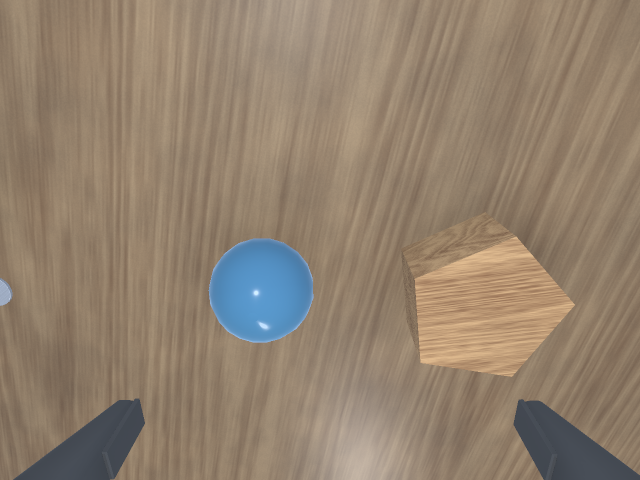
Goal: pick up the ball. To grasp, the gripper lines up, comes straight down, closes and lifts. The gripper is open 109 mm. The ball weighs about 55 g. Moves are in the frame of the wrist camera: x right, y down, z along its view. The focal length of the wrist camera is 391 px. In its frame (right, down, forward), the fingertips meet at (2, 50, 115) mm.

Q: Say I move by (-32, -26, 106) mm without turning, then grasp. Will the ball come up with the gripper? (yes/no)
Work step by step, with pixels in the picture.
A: Open fingertips: (170, 283) and (362, 282)
Their height above the table: 20 mm
Way in: clear.
The fingers overlap it by 36 mm from their tips.
Width at the pads: 55 mm
Once gripped, the pads press on it head-on.
Weight: about 55 g
Center of mass: (262, 289), 0 mm horizontally from the middle of where it's gripped
The pads can hold that.
Answer: yes
